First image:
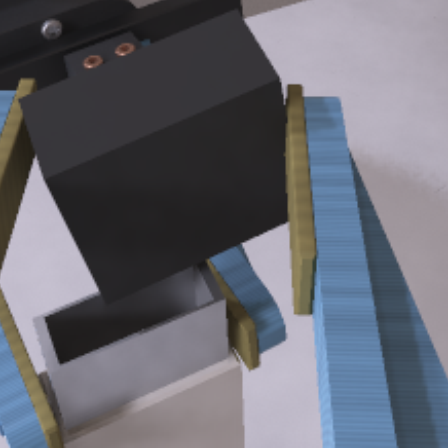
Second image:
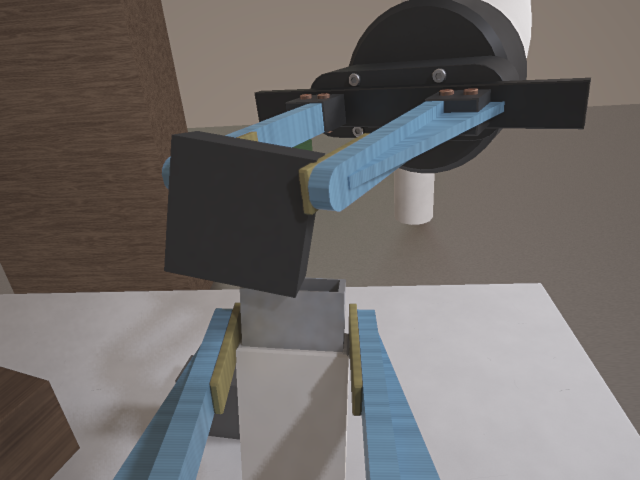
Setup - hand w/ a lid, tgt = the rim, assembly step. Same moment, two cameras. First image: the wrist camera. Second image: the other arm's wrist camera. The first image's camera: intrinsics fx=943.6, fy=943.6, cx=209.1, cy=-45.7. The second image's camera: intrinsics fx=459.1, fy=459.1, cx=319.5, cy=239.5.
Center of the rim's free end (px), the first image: (129, 308)

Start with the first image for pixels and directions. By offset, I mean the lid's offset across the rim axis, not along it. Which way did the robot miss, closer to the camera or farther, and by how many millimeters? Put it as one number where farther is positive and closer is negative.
+10.1 mm
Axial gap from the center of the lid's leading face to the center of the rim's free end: 4.8 mm

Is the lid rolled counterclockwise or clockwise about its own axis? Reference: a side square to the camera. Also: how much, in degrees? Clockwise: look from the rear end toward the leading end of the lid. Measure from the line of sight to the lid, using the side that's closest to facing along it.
Counterclockwise, 5°
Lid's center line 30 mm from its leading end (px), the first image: (150, 101)
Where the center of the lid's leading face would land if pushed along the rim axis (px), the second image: (239, 291)
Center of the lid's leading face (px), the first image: (191, 222)
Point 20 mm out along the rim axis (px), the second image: (293, 211)
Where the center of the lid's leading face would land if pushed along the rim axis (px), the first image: (192, 240)
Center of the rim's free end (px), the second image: (294, 283)
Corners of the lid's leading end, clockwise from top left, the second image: (163, 271), (188, 253), (305, 276), (295, 298)

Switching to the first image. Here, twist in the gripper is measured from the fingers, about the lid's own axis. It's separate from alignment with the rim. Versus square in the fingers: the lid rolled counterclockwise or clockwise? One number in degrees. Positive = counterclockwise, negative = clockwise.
24
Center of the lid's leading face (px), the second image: (238, 274)

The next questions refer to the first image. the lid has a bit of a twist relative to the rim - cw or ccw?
cw

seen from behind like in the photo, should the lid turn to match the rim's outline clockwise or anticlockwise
anticlockwise
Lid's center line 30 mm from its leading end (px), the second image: (251, 156)

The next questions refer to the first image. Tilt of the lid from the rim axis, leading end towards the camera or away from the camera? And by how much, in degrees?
Away, 3°

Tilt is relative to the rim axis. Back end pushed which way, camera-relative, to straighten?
Away from the camera.
